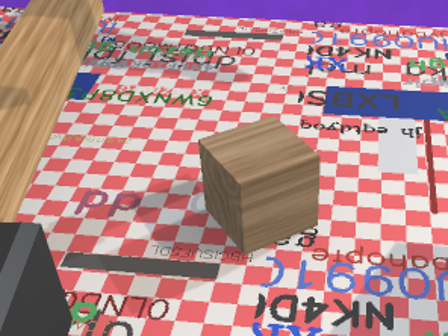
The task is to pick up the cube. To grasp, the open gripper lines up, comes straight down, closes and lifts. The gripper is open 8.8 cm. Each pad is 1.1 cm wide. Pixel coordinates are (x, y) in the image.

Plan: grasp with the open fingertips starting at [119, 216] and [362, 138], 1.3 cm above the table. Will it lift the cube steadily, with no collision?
Yes.
